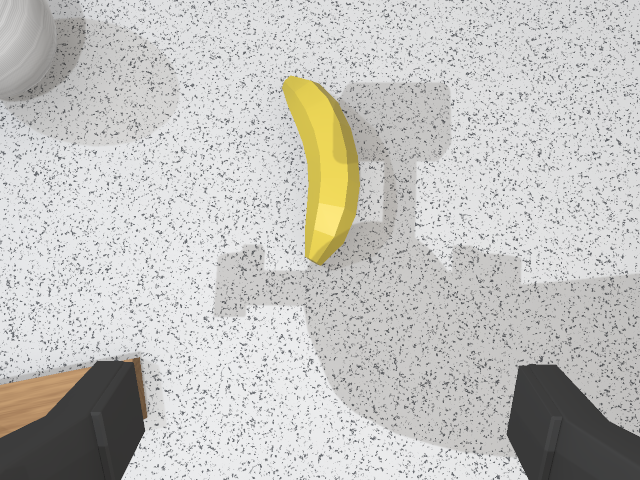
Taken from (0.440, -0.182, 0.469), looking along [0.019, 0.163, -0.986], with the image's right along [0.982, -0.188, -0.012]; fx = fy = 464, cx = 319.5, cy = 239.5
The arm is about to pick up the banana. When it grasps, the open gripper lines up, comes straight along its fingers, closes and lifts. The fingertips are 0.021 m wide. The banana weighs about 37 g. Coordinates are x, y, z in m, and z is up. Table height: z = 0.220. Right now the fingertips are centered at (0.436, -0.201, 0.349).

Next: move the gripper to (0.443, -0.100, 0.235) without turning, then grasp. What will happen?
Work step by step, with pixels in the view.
Open fingertips: (214, 160) and (389, 161)
Their height above the table: 0.015 m
Way in: clear.
The fingers overlap it by 0.016 m from their tips.
Width at the pads: 0.027 m
Once gripped, the pads press on it about 15° from head-on.
Weight: about 37 g
Center of mass: (325, 161)
The pads can hold that.
Answer: It's held firmly, and lifts cleanly.
